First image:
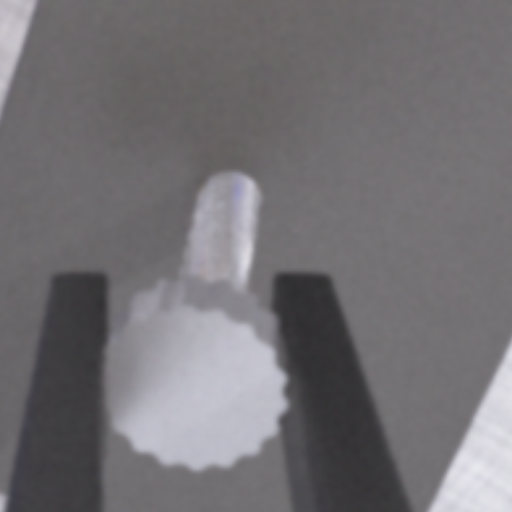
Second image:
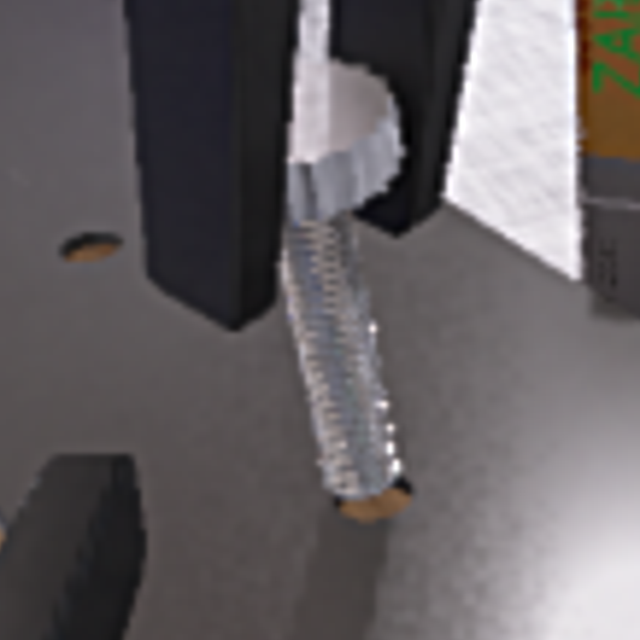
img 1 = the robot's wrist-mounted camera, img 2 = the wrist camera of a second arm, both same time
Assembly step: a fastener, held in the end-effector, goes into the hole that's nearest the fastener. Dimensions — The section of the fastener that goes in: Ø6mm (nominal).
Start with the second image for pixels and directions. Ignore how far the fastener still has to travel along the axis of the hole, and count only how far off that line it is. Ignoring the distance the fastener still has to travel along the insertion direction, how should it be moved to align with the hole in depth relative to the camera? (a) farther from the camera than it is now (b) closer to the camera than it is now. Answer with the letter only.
b
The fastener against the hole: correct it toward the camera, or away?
toward the camera
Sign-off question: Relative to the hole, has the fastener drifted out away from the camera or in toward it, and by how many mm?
Out away from the camera, 0.8 mm
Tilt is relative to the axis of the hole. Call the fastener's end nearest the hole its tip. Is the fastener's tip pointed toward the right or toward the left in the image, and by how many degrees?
Toward the right, 2°
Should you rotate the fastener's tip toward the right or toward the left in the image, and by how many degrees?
Toward the left, 2°
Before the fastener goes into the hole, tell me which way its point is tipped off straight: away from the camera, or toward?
Away
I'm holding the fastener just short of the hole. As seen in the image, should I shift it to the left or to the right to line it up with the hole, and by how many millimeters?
To the right, 0.8 mm
